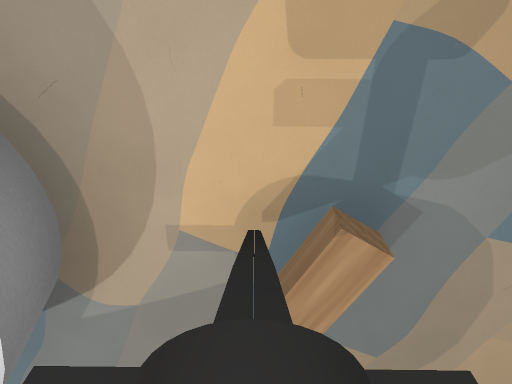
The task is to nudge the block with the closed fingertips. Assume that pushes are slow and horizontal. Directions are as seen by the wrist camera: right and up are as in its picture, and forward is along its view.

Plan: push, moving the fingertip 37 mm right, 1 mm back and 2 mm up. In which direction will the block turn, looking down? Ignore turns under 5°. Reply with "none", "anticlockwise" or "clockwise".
clockwise

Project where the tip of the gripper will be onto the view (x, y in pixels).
[335, 229]
